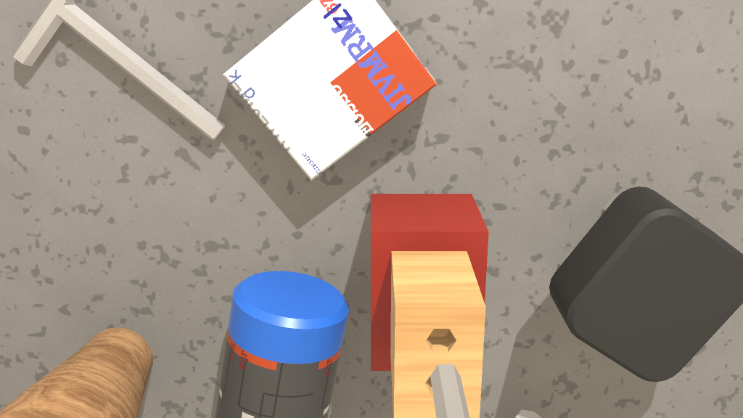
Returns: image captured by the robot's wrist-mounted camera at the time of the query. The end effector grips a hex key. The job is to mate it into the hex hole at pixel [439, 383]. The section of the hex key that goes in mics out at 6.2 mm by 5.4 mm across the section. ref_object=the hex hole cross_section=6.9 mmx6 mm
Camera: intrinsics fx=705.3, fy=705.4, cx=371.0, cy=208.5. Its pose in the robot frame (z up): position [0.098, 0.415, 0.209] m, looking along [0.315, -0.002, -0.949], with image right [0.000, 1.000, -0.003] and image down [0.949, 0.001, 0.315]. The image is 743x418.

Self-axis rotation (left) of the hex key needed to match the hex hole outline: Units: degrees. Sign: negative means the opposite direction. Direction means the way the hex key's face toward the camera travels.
0
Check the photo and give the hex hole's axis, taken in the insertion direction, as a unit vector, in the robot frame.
[0.00, 0.00, -1.00]
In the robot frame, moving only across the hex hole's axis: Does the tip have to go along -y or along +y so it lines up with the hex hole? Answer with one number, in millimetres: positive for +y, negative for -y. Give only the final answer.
0
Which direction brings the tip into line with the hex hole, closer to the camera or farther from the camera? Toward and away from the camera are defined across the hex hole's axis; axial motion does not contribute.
Farther
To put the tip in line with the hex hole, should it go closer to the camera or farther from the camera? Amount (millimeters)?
11 mm farther
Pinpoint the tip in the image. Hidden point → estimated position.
x=445, y=374
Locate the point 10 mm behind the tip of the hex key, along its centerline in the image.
x=450, y=402
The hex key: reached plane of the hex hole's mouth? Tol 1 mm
No
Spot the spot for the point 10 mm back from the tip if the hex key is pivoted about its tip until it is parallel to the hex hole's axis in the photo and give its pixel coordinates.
x=450, y=402
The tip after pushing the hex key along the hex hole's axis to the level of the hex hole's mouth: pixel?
x=439, y=341
